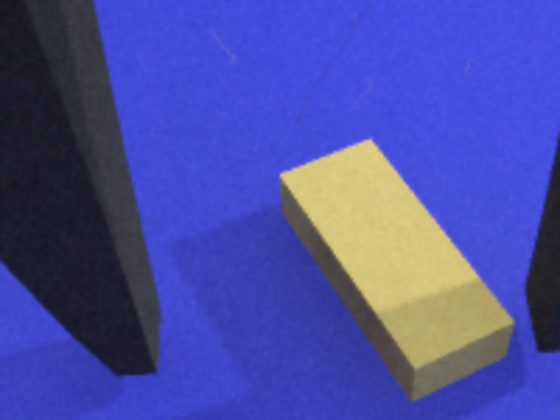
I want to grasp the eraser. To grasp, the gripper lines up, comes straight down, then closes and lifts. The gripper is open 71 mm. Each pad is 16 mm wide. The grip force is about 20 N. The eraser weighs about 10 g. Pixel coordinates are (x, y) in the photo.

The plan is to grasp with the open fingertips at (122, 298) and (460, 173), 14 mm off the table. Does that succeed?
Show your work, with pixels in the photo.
Way in: clear.
Between the pads: nothing. They close 2 mm short of it.
Answer: No
